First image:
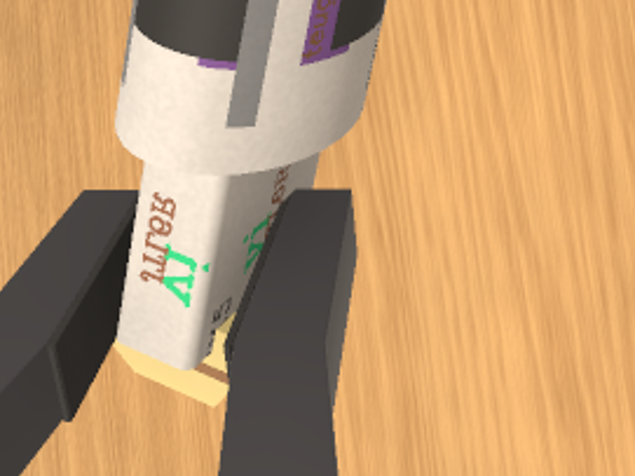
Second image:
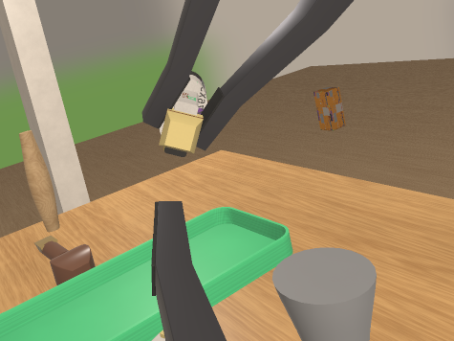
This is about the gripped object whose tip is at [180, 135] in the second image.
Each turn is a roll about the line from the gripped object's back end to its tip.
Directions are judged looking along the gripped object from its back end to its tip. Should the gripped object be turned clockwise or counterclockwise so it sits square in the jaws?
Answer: Counterclockwise
